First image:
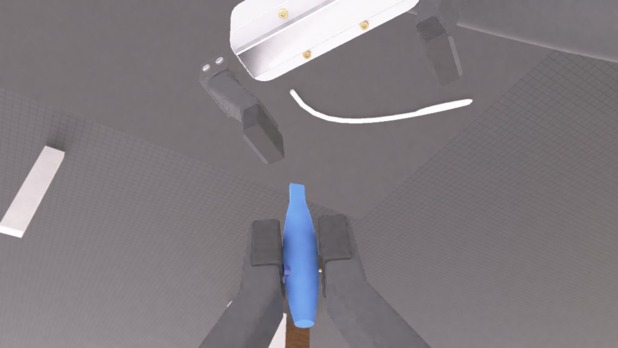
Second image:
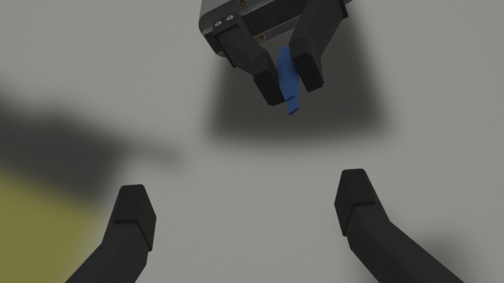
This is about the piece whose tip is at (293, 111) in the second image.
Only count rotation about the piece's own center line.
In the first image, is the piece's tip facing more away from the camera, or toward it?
Away

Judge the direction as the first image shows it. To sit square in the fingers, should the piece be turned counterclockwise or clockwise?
Counterclockwise

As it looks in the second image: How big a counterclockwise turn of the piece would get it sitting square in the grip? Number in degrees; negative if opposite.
-18
